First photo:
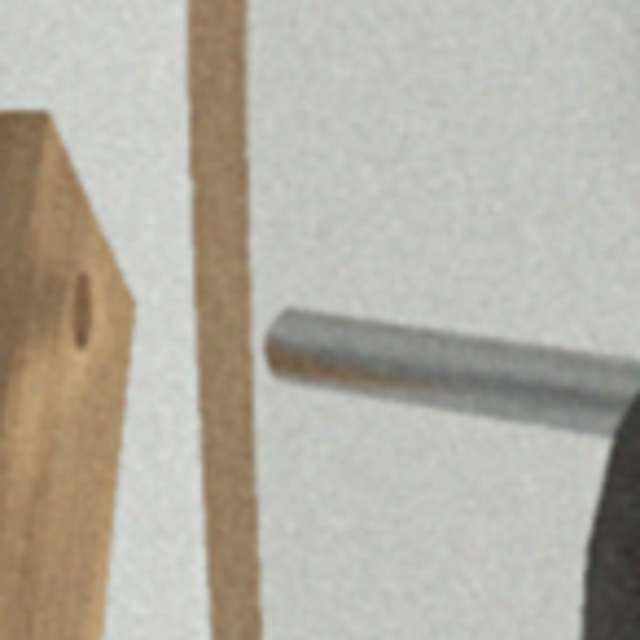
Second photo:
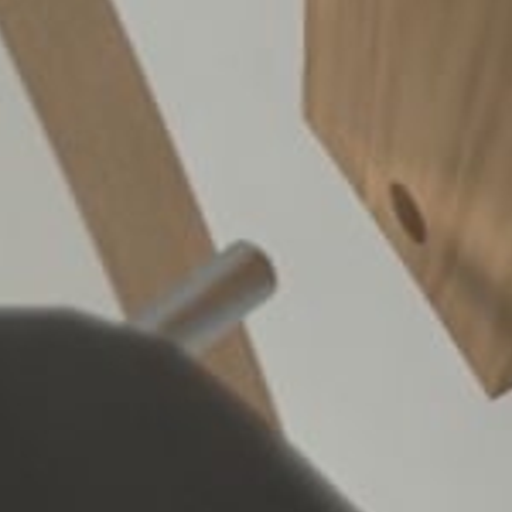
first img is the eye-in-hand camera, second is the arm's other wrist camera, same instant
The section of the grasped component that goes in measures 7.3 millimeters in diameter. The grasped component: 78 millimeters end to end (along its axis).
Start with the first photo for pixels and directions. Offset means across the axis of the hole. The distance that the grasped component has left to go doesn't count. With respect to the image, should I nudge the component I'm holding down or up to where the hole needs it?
up
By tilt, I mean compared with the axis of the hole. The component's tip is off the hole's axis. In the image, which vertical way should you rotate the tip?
Down
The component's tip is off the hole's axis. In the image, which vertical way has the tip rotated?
Up
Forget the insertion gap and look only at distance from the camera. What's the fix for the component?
Move it toward the camera.
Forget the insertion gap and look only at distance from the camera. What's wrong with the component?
Too far from the camera.
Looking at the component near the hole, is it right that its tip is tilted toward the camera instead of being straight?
No
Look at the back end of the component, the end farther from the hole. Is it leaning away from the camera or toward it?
Toward it
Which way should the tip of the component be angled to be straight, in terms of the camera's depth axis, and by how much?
Toward the camera, 19.1°
